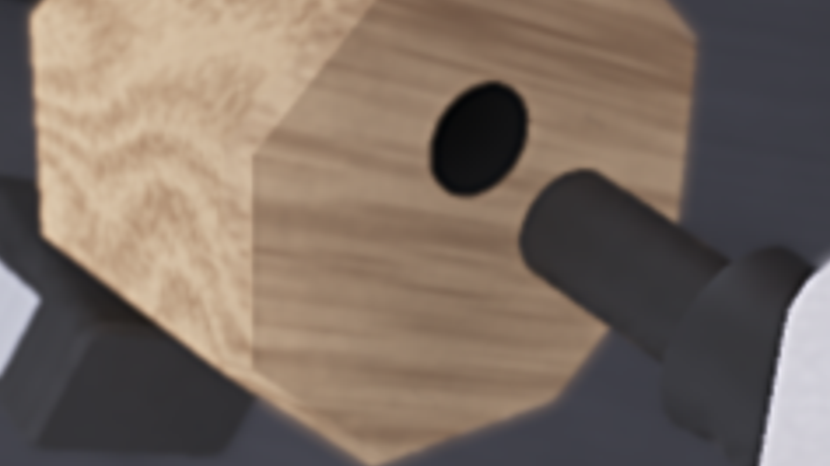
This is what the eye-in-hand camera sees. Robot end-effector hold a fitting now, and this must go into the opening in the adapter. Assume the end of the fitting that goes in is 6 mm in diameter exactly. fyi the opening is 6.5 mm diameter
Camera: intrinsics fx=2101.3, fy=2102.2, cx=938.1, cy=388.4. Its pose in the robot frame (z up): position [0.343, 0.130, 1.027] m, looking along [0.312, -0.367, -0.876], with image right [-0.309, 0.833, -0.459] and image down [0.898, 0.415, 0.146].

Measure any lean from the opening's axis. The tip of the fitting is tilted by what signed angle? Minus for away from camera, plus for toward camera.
+4°

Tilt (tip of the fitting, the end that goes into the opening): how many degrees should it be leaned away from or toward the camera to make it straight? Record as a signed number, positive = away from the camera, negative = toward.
4°

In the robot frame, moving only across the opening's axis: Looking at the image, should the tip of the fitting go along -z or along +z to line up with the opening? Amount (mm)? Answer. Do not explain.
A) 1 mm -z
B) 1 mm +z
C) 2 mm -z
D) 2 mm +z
A

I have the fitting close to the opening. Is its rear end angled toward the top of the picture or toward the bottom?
Bottom

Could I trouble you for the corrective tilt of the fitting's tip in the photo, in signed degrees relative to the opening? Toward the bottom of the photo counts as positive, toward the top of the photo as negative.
+3°

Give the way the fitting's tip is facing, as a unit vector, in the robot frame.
[-0.07, -0.99, -0.12]

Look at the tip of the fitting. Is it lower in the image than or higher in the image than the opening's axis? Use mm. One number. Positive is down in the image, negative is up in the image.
1

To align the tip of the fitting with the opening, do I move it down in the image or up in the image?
up

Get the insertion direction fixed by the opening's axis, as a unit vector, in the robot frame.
[0.00, -0.98, -0.18]

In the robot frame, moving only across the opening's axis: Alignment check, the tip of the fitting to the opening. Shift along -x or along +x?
-x

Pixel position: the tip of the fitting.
[563, 220]

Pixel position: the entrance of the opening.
[479, 140]

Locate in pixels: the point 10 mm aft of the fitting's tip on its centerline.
[704, 317]

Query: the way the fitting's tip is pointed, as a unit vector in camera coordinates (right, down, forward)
[-0.75, -0.49, 0.45]

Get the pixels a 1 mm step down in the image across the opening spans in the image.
19.4

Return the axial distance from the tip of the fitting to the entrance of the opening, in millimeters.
8

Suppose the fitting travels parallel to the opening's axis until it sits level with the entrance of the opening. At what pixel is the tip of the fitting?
[465, 160]

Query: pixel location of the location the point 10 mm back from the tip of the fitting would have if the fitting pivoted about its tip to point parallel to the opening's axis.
[701, 304]

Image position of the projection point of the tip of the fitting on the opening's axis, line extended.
[579, 198]
